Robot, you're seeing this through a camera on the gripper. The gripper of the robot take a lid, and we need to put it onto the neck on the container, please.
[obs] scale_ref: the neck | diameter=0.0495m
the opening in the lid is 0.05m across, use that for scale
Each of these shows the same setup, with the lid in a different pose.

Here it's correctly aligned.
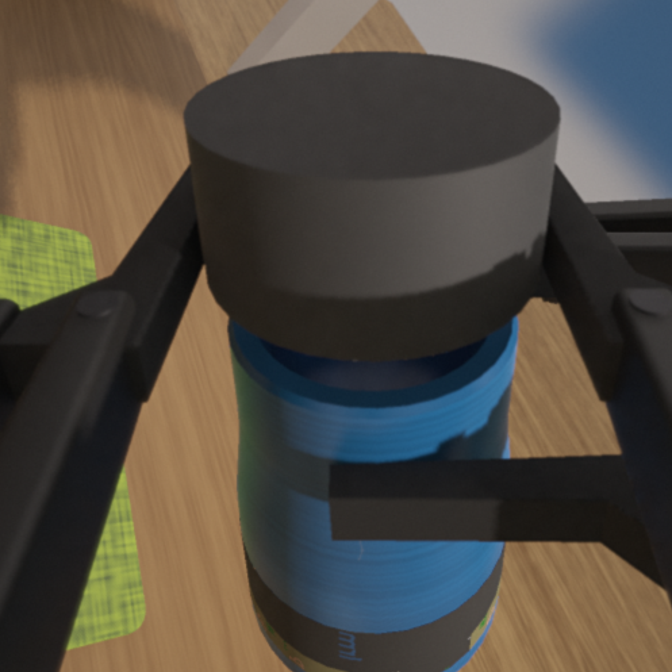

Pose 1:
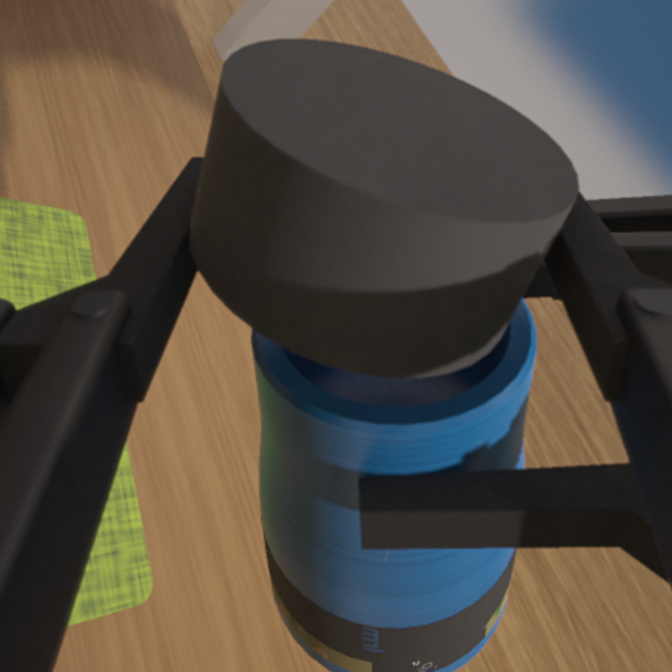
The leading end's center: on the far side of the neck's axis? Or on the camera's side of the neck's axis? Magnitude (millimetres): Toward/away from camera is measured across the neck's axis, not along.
far side, 0.1 mm
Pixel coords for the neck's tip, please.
(392, 316)
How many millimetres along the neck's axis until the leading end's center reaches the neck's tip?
13.2 mm

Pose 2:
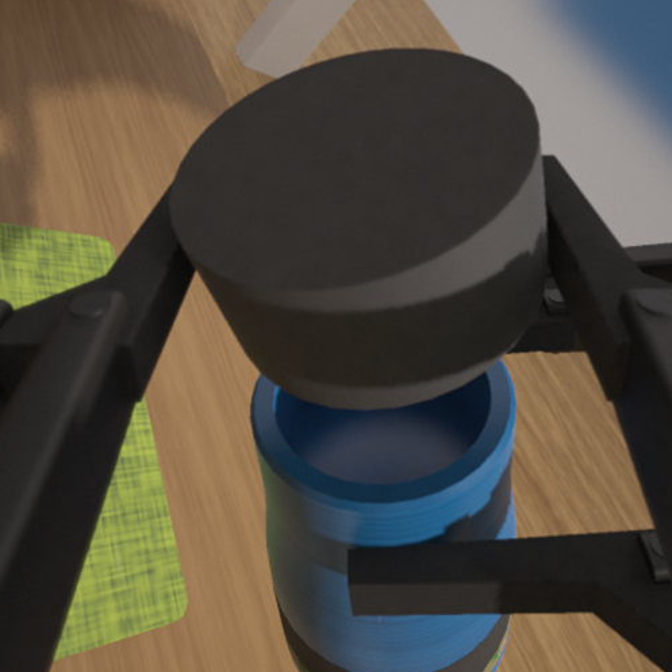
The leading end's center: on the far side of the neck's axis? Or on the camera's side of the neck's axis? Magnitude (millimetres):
far side, 1.9 mm
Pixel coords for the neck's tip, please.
(381, 388)
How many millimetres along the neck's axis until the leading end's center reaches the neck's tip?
26.7 mm

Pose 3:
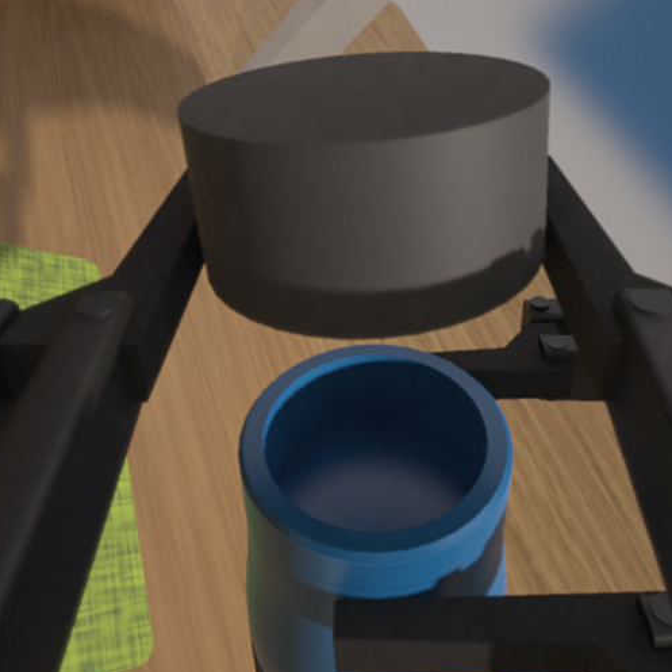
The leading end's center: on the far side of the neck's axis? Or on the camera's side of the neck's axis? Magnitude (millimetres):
far side, 4.8 mm
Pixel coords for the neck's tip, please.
(375, 430)
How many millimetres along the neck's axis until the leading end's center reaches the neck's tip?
36.6 mm

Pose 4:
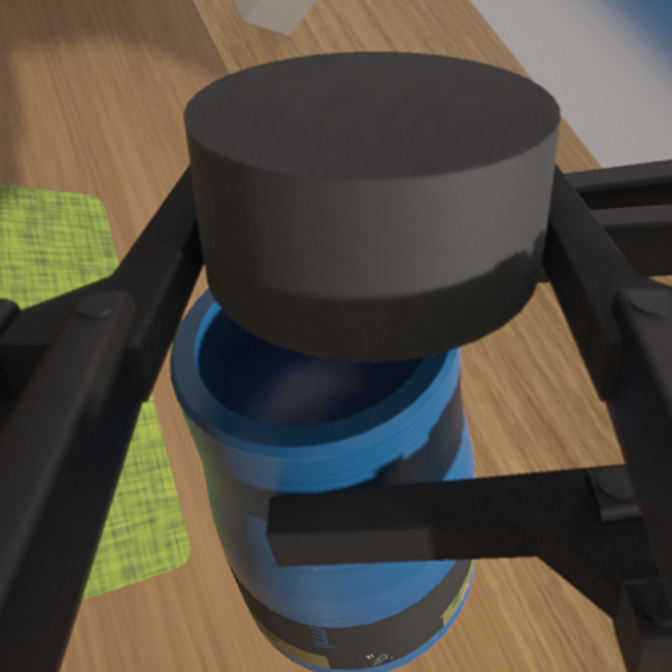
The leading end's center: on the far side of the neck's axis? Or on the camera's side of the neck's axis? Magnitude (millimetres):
far side, 2.2 mm
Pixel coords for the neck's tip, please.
(313, 325)
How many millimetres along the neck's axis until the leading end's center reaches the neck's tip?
12.1 mm

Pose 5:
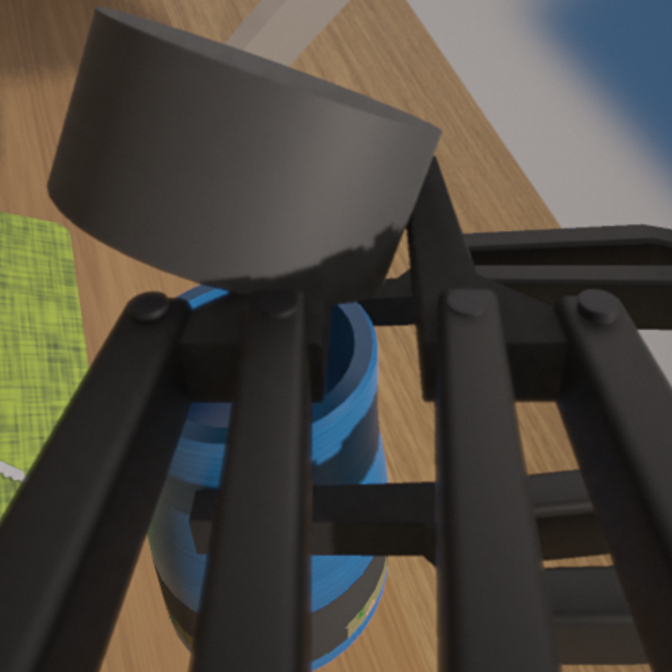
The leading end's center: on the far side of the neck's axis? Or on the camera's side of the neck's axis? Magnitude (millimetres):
camera's side, 7.6 mm
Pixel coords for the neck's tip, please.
(251, 344)
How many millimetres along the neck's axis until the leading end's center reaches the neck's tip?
32.2 mm
